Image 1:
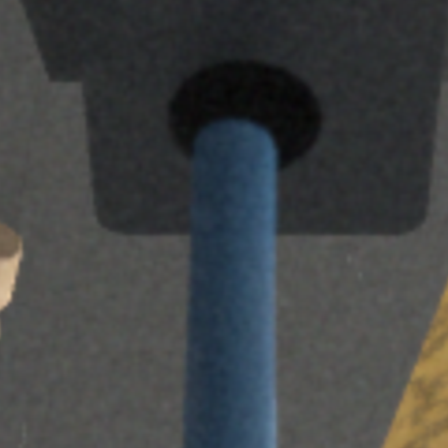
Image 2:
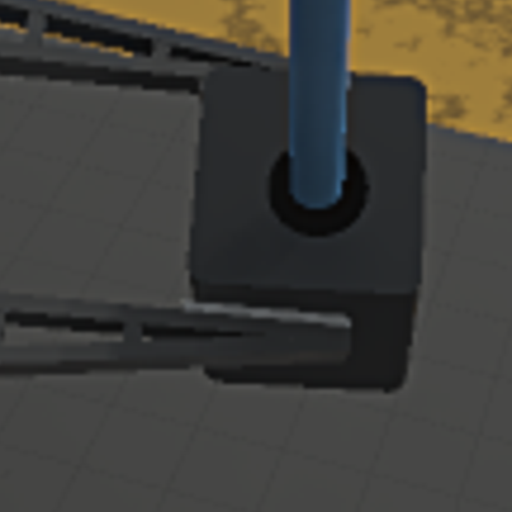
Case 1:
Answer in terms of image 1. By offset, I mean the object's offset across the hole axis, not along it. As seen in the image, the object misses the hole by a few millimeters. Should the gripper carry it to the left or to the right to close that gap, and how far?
To the right, 0.9 mm
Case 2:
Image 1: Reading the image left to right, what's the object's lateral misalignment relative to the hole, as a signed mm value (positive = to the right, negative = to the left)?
-0.9 mm
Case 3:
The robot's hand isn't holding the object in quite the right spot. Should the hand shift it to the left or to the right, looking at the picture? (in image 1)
It should shift it to the right.
